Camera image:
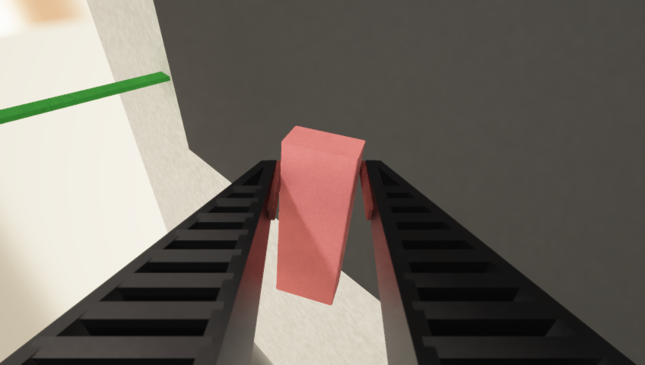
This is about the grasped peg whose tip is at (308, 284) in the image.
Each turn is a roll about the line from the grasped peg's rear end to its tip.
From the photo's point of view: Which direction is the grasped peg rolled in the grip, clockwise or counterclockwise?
clockwise
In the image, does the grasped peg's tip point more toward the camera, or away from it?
away
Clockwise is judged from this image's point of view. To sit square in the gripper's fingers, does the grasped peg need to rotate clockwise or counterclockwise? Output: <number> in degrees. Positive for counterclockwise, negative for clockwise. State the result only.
16
